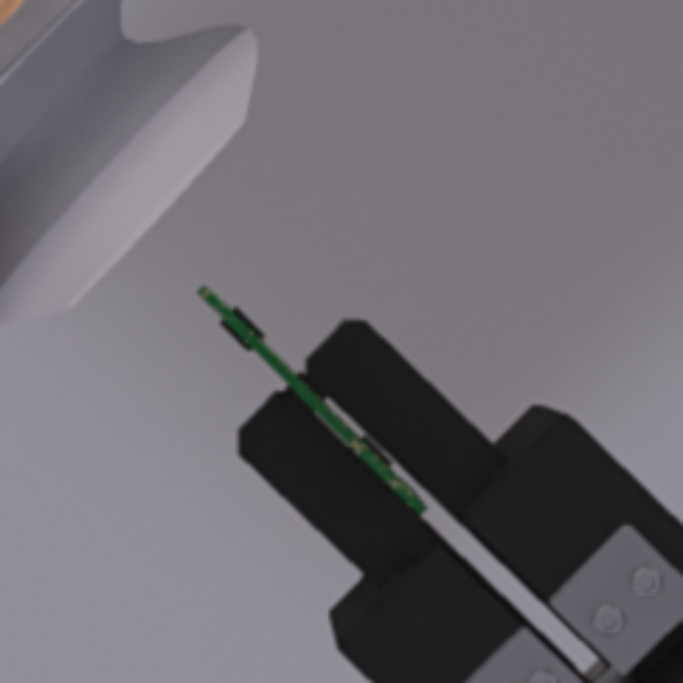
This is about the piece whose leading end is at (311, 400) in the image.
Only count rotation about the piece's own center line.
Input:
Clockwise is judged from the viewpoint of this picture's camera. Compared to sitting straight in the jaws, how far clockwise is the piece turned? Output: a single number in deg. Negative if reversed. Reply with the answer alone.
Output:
+1
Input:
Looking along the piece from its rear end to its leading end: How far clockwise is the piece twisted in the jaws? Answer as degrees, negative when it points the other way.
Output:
-1
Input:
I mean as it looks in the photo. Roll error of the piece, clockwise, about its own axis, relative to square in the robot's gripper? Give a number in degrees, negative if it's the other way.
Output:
+1
